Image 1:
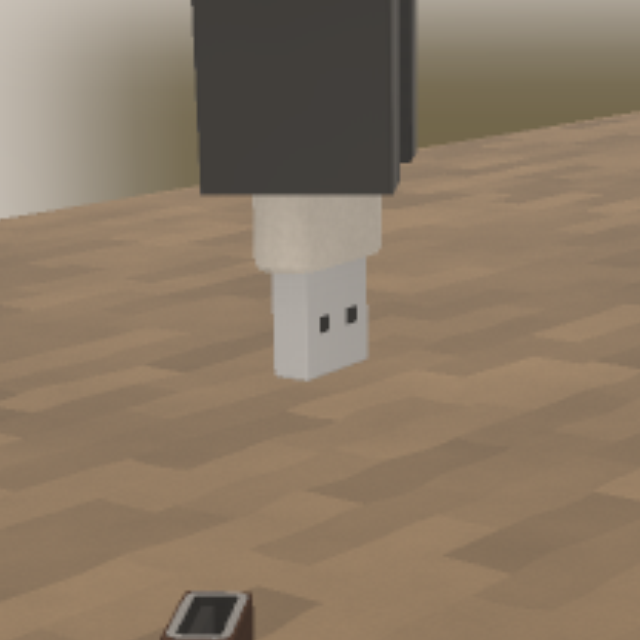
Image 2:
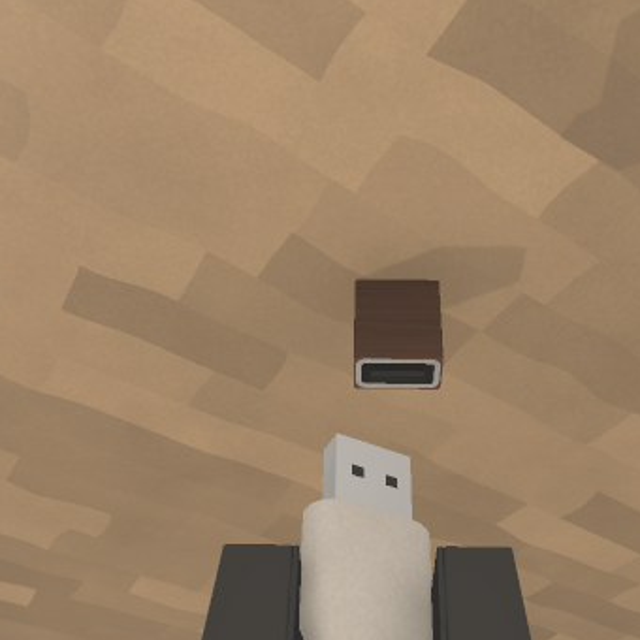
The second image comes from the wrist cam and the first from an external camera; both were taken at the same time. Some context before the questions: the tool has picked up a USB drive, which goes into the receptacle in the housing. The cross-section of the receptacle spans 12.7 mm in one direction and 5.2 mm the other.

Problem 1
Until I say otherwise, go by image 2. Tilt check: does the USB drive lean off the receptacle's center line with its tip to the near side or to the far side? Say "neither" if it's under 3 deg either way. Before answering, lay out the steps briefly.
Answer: Tip at (367, 452)
20 mm back along its center line: (367, 572)
If it were straight, that would be at (366, 572)
The difference has a component of 0.2 px to the far side
At about 3.74 px/mm, that's 0.2 / 3.74 = 0.1 mm
Its rear end leans asin(0.1 / 20) = 0° that way
So: neither

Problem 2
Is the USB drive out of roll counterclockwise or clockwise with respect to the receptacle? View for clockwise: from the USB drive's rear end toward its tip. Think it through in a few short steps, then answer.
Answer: Across its tip, its midline runs from (330, 440) to (403, 464)
Matched to the receptacle, that would run from (326, 452) to (408, 452)
So it's rolled about 27° clockwise
So: clockwise

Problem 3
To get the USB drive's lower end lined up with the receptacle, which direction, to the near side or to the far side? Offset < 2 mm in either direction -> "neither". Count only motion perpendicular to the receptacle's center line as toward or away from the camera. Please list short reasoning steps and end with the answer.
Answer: Image 2: tip at (367, 452), receptacle at (397, 373)
Image 1: tip at (322, 368), receptacle at (207, 614)
Let g be the gap along the axis, d the offset away from image 2's camera, and s the offset to the right in image 2
s ≈ -4.9 mm
In image 2 it looks 11.2 mm out along the axis: 0.73 g + 0.68 d + 0.01 s = 11.2
In image 1 it looks 13.4 mm across the axis (right is positive): -0.99 d - 0.16 s = 13.4
Solving: g = 27.3 mm, d = -12.7 mm
So: far side

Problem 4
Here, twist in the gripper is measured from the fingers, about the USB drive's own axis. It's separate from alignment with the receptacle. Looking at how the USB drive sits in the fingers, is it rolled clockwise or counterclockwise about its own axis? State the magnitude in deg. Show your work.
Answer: Across its tip, its midline runs from (330, 440) to (403, 464)
Square in the fingers, that would run from (326, 452) to (408, 452)
So it's rolled about 27° clockwise
So: clockwise, 27 deg
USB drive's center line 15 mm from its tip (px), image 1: (319, 232)
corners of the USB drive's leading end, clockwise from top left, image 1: (273, 377), (335, 354), (368, 359), (308, 382)
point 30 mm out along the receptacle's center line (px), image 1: (198, 352)
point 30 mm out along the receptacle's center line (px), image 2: (400, 517)
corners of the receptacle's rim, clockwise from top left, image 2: (361, 362), (435, 363), (433, 384), (361, 383)
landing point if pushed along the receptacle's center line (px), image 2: (368, 319)
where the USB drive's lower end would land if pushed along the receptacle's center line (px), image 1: (326, 601)

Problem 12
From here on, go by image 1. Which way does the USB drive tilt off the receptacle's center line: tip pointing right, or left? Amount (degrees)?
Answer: 0 deg

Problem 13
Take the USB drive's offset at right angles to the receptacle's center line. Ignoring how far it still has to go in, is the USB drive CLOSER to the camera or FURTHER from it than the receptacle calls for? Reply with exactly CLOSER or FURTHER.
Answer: FURTHER

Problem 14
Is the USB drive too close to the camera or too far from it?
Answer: Too far
